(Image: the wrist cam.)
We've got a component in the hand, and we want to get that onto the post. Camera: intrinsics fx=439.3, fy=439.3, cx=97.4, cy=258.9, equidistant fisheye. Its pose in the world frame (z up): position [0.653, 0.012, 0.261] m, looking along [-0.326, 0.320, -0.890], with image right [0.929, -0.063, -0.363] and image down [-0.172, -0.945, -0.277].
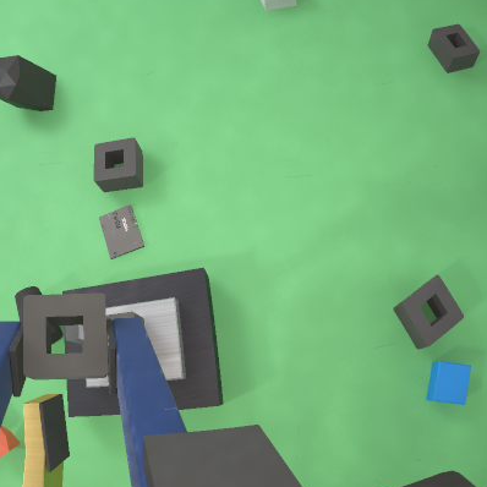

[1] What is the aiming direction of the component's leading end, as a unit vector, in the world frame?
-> [-0.37, 0.00, -0.93]
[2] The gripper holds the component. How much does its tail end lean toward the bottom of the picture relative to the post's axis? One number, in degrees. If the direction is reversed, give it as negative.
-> -7
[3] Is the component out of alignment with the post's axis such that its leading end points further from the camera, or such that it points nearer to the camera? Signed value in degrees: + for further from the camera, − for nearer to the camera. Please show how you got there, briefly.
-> Leading end at [67, 341]
10 mm back along its center line: [66, 338]
If it were straight, that would be at [56, 338]
The difference has a component of 8.3 px nearer to the camera
At about 2.4 px/mm, that's 8.3 / 2.4 = 3.5 mm
Its tail end leans asin(3.5 / 10) = 20° that way, so its leading end points further from the camera
=> 20
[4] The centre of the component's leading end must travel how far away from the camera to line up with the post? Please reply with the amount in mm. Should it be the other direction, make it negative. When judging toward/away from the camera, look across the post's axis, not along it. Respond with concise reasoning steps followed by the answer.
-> Leading end at [67, 341], post at [72, 332]
Gap along the axis ≈ 9.2 mm
Pushed straight on, it lands at [77, 344]
Its miss has a component of 8.3 px nearer to the camera
Scale that way ≈ 2.18 px/mm
Offset = 8.3 / 2.18 = 3.8 mm
=> 3.8
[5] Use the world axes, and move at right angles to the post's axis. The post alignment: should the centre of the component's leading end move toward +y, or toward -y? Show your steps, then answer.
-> Move toward the bottom of the picture ≈ -4.2 mm, along [-0.35, -0.94, 0.00]
Move further from the camera ≈ 3.8 mm, along [-0.94, 0.35, 0.00]
y: -4.2 × -0.94 + 3.8 × 0.35 = 5.3 mm
=> +y
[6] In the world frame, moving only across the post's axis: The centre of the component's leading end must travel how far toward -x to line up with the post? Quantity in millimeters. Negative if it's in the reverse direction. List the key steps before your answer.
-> Move toward the bottom of the picture ≈ -4.2 mm, along [-0.35, -0.94, 0.00]
Move further from the camera ≈ 3.8 mm, along [-0.94, 0.35, 0.00]
x: -4.2 × -0.35 + 3.8 × -0.94 = -2.1 mm
=> 2.1
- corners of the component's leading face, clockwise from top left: [30, 306], [104, 304], [107, 378], [31, 379]
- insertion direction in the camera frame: [0.36, 0.28, 0.89]
